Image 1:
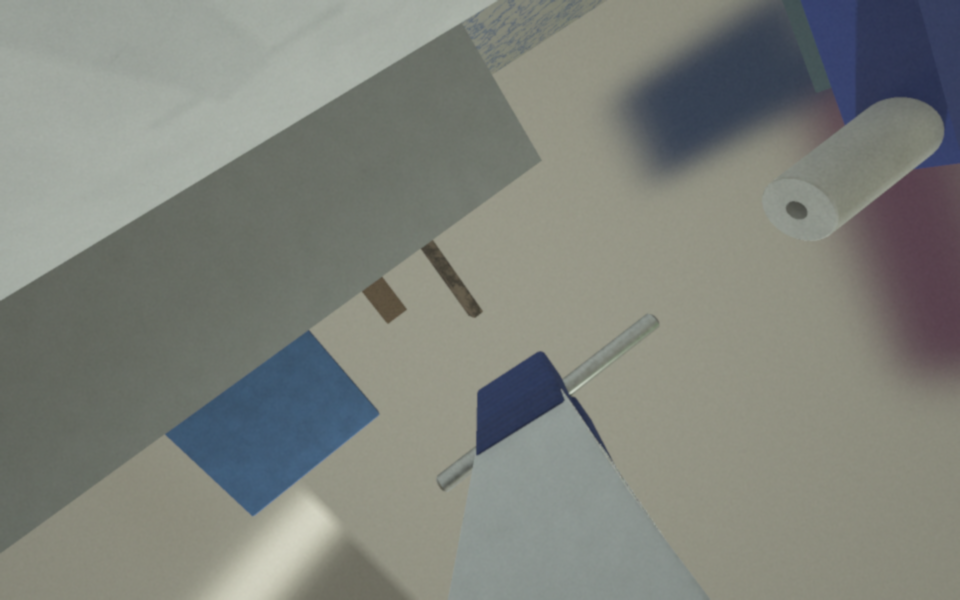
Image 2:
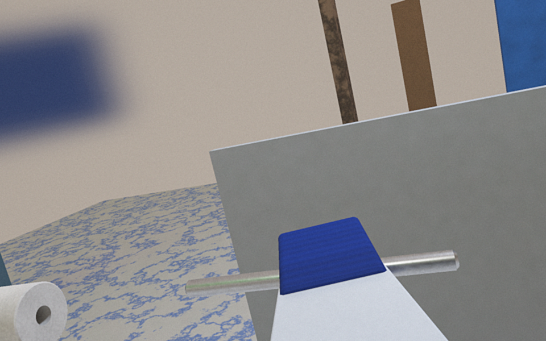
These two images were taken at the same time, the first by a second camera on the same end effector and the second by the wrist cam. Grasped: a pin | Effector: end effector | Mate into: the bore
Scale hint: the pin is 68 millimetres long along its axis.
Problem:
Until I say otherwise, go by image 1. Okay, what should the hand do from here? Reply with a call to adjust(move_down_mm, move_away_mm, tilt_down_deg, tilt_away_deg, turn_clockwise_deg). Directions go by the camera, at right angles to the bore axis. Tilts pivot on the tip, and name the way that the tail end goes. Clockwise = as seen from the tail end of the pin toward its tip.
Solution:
adjust(0.3, -3.8, 0, 0, 0)
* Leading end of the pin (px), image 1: [654, 319]
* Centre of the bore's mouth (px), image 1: [796, 210]
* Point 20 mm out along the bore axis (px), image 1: [738, 255]
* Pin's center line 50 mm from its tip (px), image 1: [499, 439]
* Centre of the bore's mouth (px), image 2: [43, 315]
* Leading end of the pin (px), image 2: [187, 288]
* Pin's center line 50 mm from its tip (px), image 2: [376, 268]
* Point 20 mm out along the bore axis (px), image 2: [101, 309]
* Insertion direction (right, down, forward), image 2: [-0.95, 0.17, 0.27]
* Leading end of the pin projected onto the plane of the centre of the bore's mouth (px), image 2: [50, 303]
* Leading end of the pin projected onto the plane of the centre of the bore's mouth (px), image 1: [786, 216]
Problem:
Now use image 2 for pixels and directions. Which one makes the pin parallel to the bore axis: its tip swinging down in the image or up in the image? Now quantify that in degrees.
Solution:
0°
